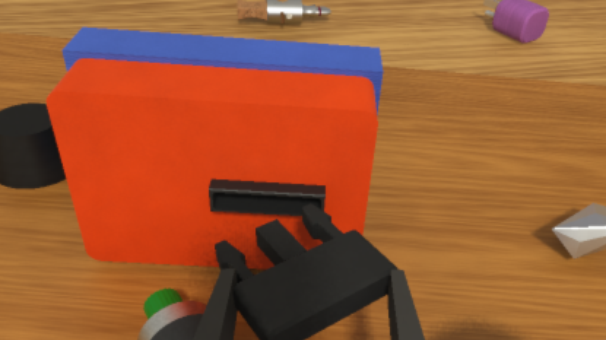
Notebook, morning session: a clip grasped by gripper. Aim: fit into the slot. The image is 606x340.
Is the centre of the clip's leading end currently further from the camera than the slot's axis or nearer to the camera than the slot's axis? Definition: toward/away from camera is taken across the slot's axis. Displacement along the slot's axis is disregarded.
Nearer
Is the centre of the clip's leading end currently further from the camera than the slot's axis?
No
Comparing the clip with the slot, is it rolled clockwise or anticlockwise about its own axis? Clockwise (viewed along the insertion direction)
Anticlockwise
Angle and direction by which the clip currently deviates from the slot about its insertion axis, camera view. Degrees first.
4° counterclockwise
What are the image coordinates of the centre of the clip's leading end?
(266, 231)
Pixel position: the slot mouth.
(267, 203)
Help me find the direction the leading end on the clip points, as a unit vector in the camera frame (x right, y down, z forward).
[-0.57, -0.51, 0.64]
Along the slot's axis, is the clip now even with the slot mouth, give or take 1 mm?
No
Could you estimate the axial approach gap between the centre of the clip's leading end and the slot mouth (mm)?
27 mm
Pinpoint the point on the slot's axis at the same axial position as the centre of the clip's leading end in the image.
(259, 257)
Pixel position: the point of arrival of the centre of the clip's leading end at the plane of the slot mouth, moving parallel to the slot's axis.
(273, 178)
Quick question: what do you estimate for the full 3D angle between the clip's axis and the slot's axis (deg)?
35°
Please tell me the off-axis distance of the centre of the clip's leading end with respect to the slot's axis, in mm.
12 mm
